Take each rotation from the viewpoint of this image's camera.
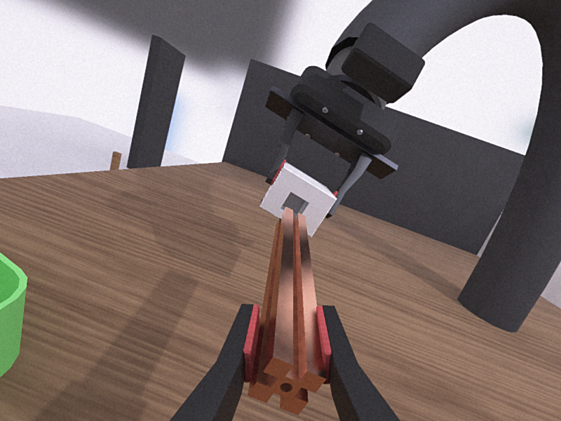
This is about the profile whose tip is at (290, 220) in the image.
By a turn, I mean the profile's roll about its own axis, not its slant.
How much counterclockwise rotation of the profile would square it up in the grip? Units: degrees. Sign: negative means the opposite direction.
26.8
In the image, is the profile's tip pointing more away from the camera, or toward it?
away
